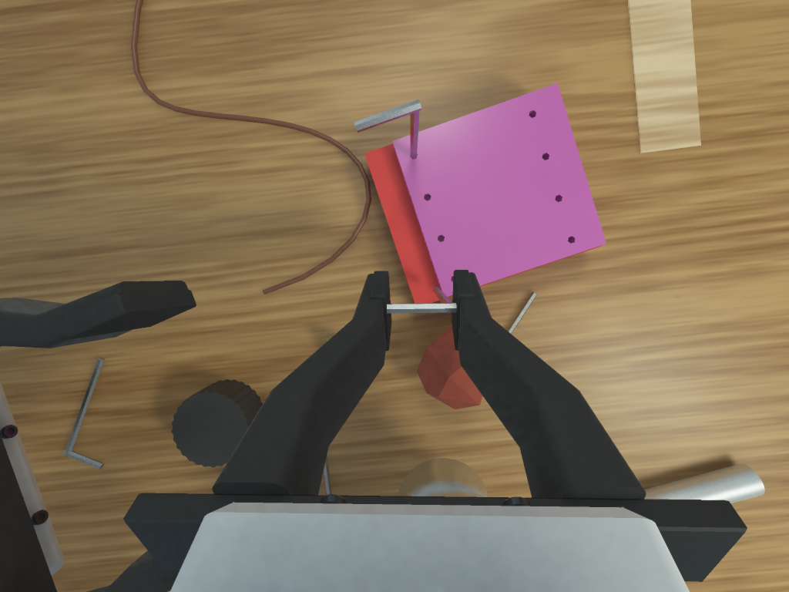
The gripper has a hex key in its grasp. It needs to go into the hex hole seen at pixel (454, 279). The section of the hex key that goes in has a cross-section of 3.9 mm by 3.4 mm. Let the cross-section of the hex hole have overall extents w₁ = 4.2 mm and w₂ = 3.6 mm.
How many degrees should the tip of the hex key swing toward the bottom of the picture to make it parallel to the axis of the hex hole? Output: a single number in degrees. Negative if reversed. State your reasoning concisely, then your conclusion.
Tip at x=435, y=289
50 mm back along its center line: x=445, y=301
If it were straight, that would be at x=443, y=296
The difference has a component of 4.6 px toward the bottom of the picture
At about 2.34 px/mm, that's 4.6 / 2.34 = 2.0 mm
Its rear end leans asin(2.0 / 50) = 2° that way, so its tip points toward the top of the picture
Final answer: 2
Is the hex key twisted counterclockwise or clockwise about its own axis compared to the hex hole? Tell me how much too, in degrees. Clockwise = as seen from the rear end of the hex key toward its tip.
Unclear from this view: somewhere between 48 degrees clockwise and 14 degrees clockwise. I'd look again from closer, or from another side.
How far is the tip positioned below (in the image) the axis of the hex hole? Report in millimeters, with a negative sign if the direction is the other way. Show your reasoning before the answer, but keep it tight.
Tip at x=435, y=289, hex hole at x=454, y=279
Gap along the axis ≈ 2.6 mm
Pushed straight in, it lands at x=435, y=289
Its miss has a component of 10.4 px toward the bottom of the picture
Scale that way ≈ 1.78 px/mm
Offset = 10.4 / 1.78 = 5.8 mm
Final answer: 5.8
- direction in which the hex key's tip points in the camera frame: [0.00, -0.10, 0.99]
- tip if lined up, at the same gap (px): x=454, y=279
